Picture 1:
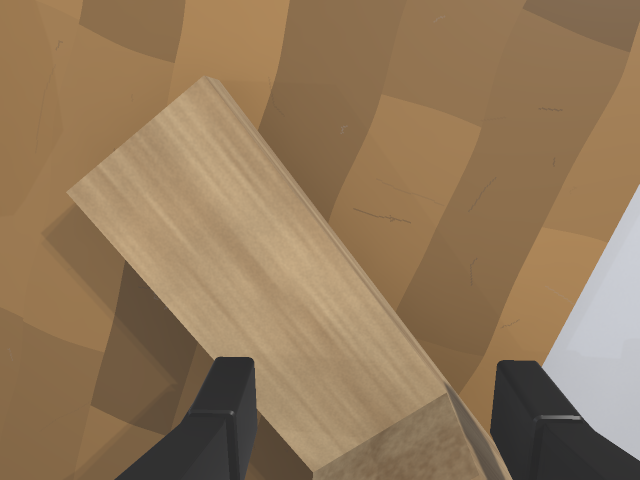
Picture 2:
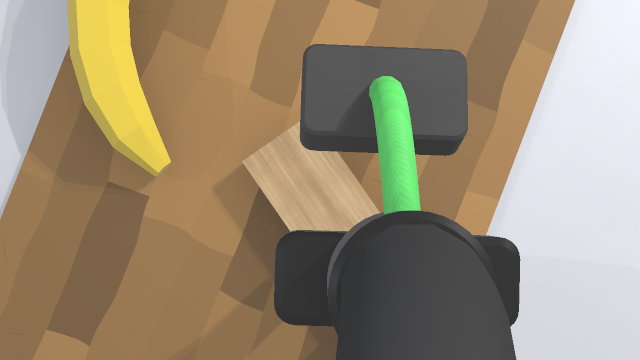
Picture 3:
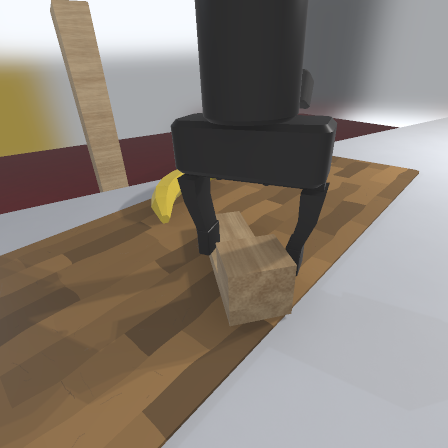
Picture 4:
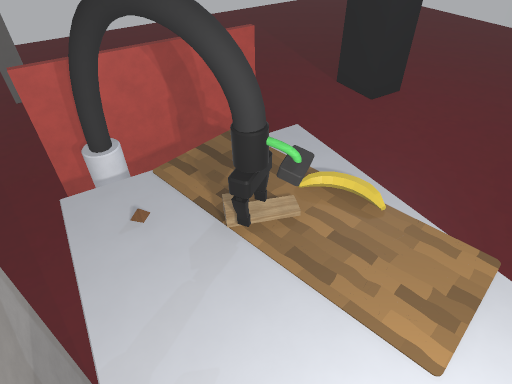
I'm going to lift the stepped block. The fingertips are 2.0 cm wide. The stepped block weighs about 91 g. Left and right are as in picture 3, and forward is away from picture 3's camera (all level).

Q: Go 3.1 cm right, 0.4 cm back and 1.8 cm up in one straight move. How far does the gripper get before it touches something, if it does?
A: All the way
